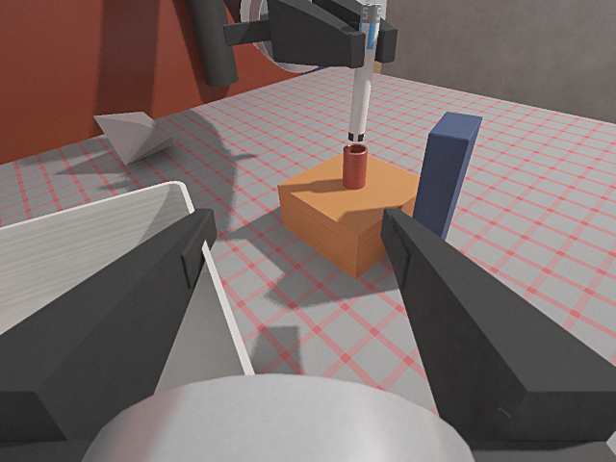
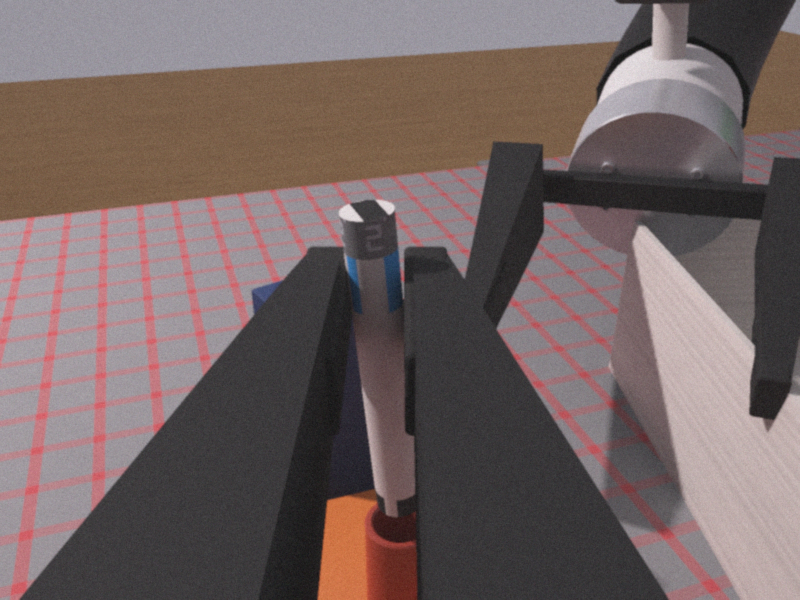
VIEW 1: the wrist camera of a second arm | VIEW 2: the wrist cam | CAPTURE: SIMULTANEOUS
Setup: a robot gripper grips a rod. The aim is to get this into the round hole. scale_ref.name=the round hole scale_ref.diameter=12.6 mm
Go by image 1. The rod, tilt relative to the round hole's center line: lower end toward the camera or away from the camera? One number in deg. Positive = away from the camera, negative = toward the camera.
-2
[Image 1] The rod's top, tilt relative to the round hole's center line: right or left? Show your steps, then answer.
Lower end at [355, 138]
50 mm back along its center line: [366, 52]
If it were straight, that would be at [359, 53]
The difference has a component of 6.8 px right
At about 1.82 px/mm, that's 6.8 / 1.82 = 3.7 mm
Its top leans asin(3.7 / 50) = 4° that way, so its lower end points left
Final answer: right
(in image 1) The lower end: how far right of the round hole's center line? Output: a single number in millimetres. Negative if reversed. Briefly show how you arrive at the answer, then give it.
Lower end at [355, 138], round hole at [355, 148]
Gap along the axis ≈ 6.8 mm
Pushed straight in, it lands at [355, 148]
Its miss has a component of 0.2 px left
Scale that way ≈ 1.5 px/mm
Offset = 0.2 / 1.5 = 0.1 mm
Final answer: -0.1
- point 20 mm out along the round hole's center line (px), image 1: [356, 119]
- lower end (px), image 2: [399, 500]
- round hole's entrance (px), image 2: [399, 520]
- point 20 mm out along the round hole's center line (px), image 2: [399, 455]
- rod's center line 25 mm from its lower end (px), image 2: [389, 413]
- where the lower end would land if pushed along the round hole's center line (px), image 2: [399, 521]
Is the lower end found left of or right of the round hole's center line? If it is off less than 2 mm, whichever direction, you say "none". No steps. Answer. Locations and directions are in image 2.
none
